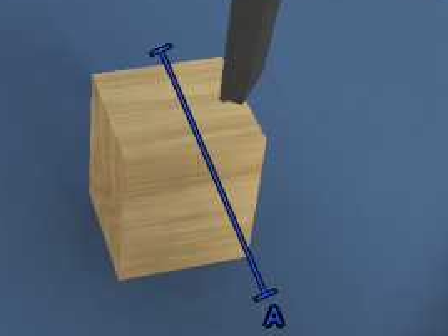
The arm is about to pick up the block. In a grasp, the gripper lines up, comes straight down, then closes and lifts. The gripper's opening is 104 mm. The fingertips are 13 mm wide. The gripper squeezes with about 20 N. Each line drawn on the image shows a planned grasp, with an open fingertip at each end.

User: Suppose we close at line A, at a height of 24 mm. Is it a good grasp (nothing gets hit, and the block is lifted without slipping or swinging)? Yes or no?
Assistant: Yes
